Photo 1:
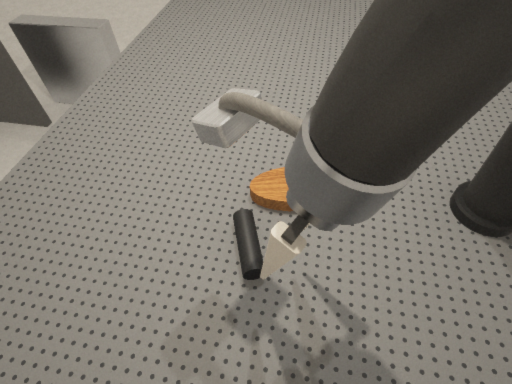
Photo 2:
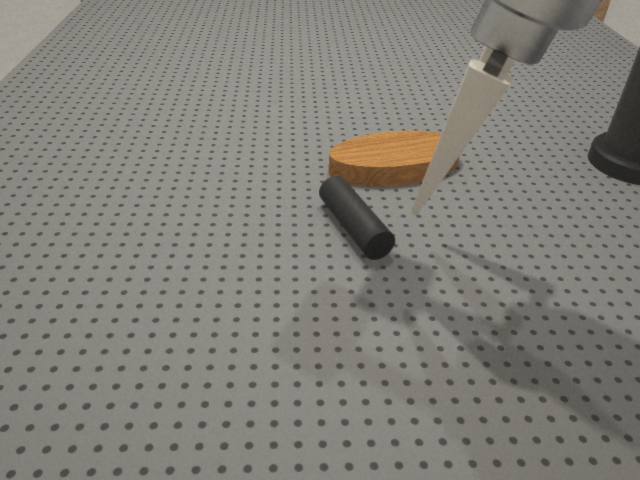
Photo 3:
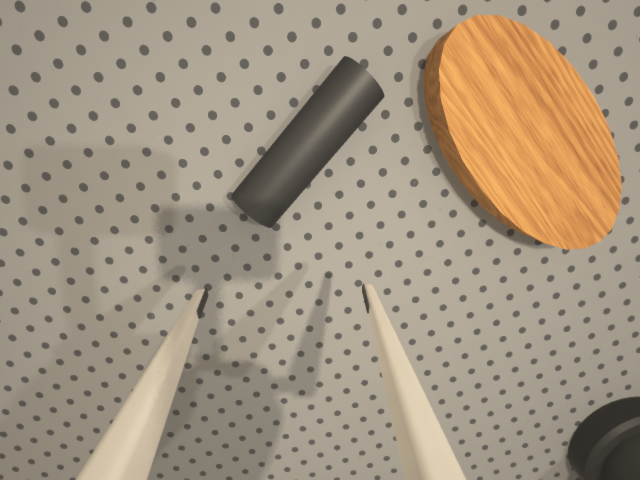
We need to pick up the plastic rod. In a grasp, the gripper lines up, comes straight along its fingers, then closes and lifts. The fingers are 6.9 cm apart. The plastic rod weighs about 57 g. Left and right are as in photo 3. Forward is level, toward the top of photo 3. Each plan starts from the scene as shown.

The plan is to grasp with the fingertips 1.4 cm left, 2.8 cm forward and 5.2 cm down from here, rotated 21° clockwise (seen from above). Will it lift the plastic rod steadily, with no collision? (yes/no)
yes

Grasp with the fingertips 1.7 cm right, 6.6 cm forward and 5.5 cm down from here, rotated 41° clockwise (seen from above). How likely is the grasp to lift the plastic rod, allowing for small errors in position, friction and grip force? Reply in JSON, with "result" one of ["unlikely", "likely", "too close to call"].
{"result": "likely"}

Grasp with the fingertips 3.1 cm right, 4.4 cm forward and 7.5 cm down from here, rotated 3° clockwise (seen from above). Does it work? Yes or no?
No

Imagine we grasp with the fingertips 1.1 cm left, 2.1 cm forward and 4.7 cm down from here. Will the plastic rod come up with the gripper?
No.

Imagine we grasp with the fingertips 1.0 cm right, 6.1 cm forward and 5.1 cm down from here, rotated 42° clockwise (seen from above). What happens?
It's held firmly, and lifts cleanly.

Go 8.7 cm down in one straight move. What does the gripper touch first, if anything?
The table
